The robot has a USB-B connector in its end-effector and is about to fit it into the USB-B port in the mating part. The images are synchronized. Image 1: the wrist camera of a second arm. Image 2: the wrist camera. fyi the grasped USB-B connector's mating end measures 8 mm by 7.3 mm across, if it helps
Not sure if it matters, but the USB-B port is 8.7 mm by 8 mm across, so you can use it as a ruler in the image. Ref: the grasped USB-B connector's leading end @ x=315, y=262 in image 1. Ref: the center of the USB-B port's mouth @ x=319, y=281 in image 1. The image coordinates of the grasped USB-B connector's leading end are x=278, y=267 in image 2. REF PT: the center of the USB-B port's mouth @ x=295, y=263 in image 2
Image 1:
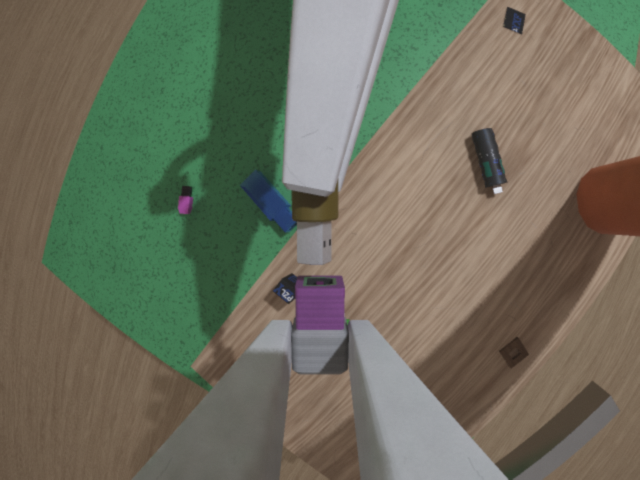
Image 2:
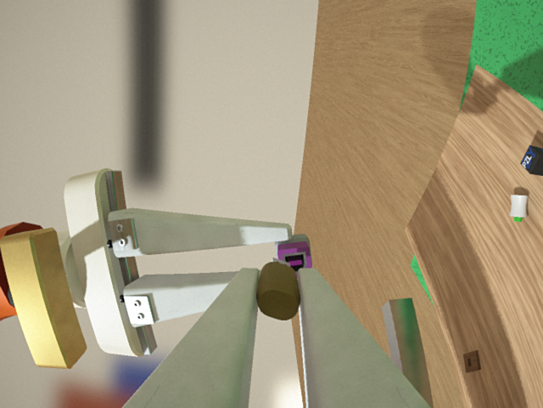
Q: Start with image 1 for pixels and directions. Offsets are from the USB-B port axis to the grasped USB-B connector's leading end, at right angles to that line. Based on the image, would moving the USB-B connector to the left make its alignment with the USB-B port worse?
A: Yes
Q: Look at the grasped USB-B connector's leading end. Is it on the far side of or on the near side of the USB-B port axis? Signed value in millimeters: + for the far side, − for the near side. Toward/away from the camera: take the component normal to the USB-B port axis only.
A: -8
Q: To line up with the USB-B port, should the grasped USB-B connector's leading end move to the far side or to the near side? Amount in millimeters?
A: 8 mm to the far side
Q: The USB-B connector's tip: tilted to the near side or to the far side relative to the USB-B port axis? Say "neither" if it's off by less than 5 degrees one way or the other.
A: neither
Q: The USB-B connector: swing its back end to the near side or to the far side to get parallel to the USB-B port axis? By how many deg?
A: 0 degrees
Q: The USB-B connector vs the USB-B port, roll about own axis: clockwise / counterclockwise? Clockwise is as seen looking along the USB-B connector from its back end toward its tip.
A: Clockwise
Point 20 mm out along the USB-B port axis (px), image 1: x=319, y=216
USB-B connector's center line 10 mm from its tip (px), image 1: x=315, y=227
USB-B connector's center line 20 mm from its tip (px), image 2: x=278, y=282
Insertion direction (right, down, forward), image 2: [0.02, -0.08, 1.00]
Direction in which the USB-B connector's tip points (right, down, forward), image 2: [0.02, -0.08, 1.00]
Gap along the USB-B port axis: 8 mm
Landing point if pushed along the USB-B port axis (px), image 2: x=278, y=263
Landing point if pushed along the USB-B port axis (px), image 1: x=315, y=288
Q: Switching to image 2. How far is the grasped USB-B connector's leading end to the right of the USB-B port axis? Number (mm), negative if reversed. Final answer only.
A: -8
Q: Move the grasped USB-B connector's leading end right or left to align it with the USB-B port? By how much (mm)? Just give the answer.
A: 8 mm right
